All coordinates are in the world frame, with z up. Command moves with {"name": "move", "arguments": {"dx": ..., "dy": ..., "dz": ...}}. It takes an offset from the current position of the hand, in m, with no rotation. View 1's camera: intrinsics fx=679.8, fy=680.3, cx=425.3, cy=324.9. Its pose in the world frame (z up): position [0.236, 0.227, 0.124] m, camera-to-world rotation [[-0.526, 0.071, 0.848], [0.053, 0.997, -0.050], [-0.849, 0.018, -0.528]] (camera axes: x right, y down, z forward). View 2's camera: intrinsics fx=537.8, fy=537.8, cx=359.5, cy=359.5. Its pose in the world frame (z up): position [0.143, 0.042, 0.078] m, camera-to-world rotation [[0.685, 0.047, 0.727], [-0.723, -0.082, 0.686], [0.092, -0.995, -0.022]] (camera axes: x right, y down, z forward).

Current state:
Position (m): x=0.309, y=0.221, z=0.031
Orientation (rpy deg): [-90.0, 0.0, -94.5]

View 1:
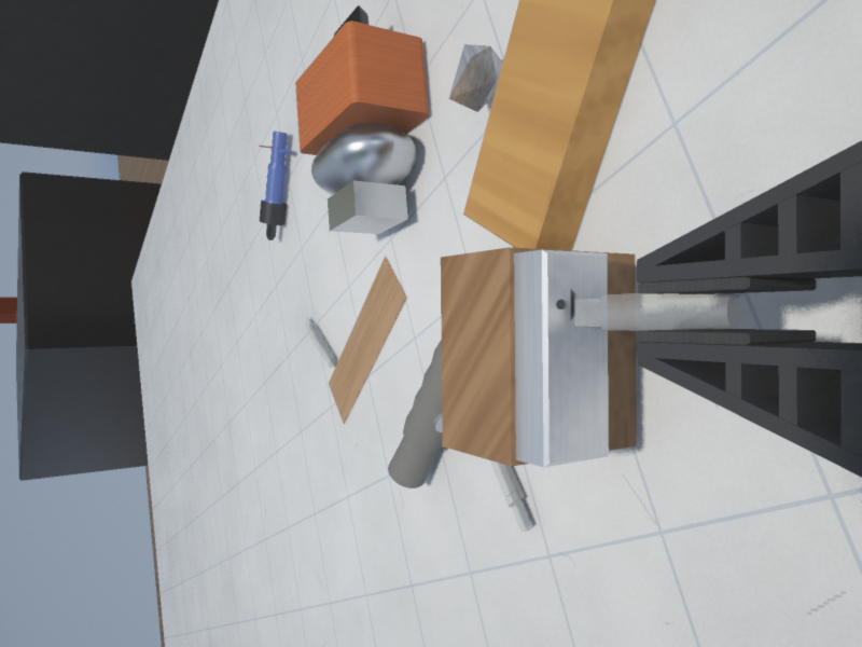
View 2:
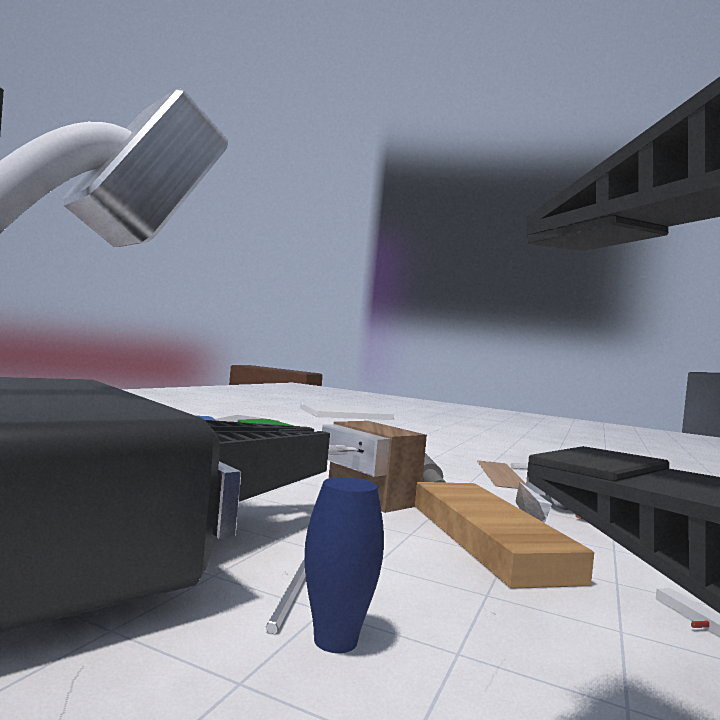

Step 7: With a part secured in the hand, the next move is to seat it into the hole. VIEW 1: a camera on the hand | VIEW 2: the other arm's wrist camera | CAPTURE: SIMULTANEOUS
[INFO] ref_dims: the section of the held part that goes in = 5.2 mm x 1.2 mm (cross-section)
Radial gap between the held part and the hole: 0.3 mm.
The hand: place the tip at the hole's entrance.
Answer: {"name": "move", "arguments": {"dx": 0.001, "dy": -0.002, "dz": -0.001}}
